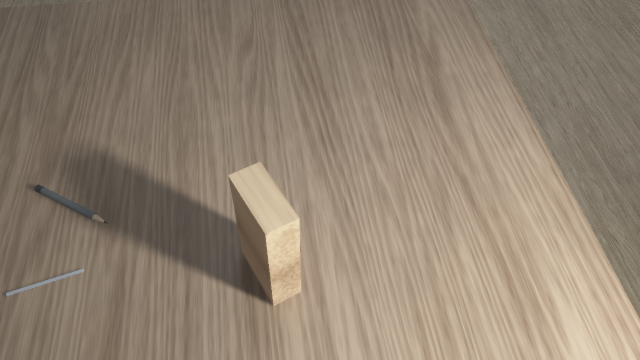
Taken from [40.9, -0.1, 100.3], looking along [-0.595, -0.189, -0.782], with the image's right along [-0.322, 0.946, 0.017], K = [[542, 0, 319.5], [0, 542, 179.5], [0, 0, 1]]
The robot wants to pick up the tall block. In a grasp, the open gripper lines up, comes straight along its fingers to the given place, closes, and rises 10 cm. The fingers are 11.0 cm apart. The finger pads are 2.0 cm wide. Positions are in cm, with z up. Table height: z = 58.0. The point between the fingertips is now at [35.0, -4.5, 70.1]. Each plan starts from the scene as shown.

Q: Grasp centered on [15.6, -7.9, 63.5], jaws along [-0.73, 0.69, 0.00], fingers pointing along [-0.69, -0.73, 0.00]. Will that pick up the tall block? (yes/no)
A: no

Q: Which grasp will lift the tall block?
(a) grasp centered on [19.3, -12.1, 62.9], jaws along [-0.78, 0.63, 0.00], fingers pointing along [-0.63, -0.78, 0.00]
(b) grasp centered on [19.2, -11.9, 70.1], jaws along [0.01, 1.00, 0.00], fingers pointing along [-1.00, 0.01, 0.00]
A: (a)

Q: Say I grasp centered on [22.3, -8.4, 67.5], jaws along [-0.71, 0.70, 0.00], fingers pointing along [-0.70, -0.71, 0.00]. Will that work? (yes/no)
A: no
